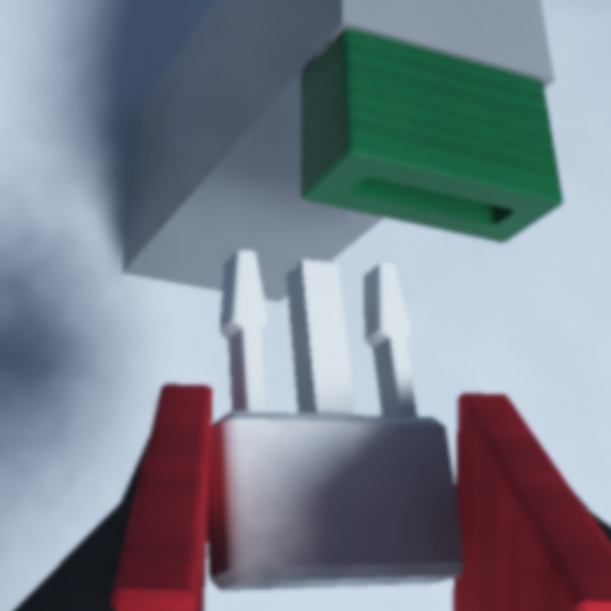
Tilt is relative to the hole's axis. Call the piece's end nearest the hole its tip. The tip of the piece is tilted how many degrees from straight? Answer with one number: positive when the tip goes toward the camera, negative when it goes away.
+3°
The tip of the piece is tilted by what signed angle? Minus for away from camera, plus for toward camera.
+3°
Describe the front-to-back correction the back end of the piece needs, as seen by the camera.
Leaning toward the camera
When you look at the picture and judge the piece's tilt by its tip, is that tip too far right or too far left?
The tip is too far left.
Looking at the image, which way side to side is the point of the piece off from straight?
Left
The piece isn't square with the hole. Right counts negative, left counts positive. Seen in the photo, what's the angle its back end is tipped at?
-5°
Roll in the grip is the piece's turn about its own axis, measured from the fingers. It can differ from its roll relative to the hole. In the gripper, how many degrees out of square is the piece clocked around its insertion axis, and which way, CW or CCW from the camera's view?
22° CW
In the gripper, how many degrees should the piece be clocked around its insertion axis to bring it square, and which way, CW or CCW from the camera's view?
22° CCW
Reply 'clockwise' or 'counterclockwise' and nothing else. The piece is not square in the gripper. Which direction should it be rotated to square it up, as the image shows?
counterclockwise
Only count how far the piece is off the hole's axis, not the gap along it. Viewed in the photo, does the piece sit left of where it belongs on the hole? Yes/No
Yes
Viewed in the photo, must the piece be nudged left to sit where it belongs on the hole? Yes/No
No
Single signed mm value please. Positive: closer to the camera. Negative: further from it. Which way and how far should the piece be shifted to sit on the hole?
-18
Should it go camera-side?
No.
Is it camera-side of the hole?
Yes.
